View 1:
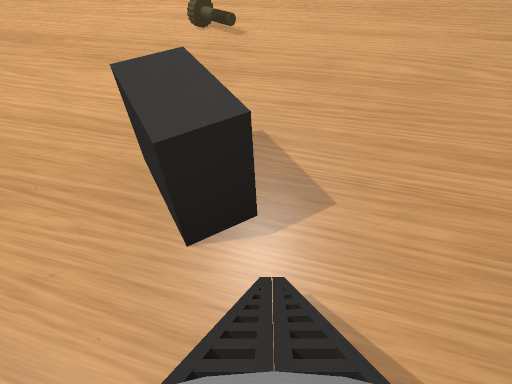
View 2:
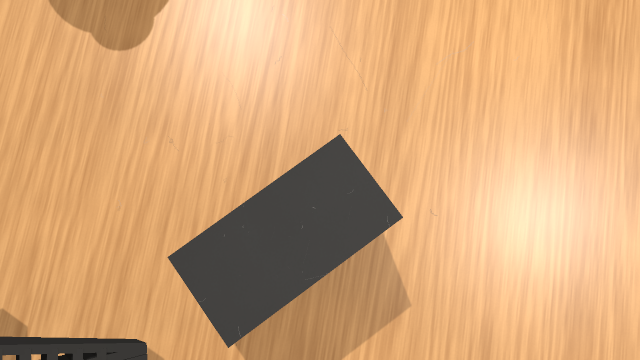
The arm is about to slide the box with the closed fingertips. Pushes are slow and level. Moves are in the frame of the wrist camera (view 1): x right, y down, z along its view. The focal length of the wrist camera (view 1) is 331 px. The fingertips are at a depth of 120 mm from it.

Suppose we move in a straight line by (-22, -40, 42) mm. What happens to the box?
It slides, and turns counterclockwise by about 10° (seen from above).
